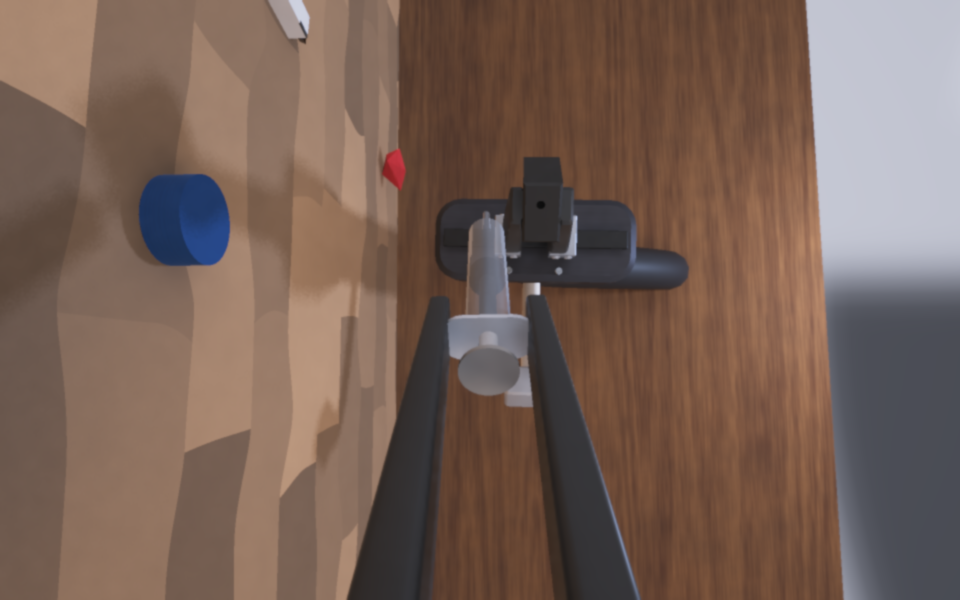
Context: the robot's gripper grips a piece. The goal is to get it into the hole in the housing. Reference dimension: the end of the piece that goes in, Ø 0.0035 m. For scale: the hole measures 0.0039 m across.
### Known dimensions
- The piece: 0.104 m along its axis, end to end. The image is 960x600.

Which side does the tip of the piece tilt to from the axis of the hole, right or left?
left
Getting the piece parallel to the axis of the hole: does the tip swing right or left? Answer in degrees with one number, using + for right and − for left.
+4
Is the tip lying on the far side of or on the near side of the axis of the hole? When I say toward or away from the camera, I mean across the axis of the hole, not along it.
far side
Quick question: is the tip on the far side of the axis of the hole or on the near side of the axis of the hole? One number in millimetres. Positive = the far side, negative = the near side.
+2.3
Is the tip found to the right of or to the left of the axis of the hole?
left
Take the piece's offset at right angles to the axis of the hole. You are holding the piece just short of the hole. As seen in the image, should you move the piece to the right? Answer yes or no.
Yes
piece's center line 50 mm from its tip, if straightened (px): (477, 272)
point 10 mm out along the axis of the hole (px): (541, 214)
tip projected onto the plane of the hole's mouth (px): (487, 207)
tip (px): (486, 214)
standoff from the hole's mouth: 7.5 mm
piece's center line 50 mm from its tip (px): (487, 272)
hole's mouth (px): (540, 204)
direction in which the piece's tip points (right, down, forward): [0.00, -0.55, 0.84]
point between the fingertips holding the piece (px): (487, 315)
